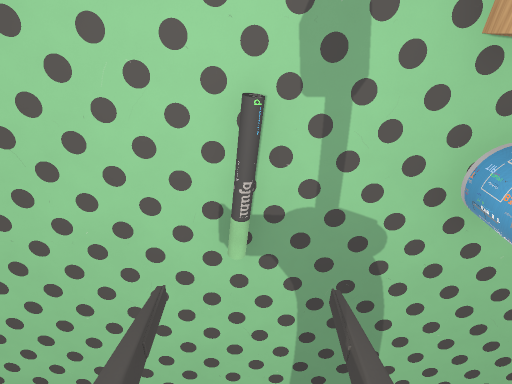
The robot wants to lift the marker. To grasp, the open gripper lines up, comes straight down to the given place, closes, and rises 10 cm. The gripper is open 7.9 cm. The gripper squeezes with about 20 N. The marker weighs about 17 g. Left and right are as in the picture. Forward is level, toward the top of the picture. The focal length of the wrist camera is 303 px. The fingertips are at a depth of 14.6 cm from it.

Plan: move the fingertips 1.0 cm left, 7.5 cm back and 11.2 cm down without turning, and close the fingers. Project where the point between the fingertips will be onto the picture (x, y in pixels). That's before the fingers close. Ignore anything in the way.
(241, 259)

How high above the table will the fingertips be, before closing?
0.6 cm

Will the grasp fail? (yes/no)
yes

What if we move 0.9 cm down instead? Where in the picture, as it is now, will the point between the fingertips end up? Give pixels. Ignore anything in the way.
(249, 279)

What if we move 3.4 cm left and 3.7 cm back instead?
(185, 343)
